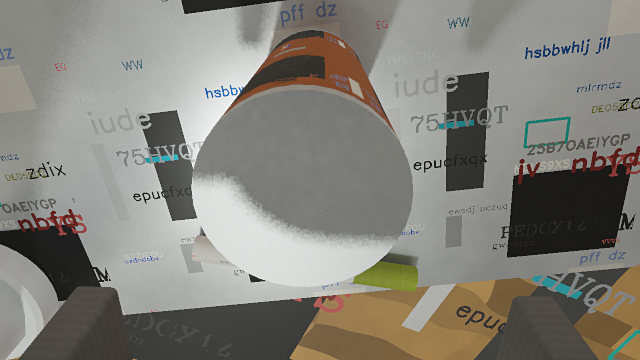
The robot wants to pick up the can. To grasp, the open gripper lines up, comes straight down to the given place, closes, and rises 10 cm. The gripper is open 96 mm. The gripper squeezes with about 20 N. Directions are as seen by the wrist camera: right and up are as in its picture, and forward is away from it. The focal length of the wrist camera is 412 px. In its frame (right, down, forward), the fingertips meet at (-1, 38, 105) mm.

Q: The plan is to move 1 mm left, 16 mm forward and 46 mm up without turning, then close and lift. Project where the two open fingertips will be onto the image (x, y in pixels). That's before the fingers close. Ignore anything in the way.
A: (149, 150) and (474, 157)

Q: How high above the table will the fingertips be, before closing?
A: 108 mm

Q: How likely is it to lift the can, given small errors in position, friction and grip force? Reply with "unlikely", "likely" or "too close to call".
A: likely

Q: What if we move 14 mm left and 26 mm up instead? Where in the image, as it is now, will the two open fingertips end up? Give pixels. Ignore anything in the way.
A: (70, 223) and (446, 231)

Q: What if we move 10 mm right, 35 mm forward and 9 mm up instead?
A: (203, 261) and (485, 267)

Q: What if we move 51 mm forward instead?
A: (189, 277) and (442, 283)
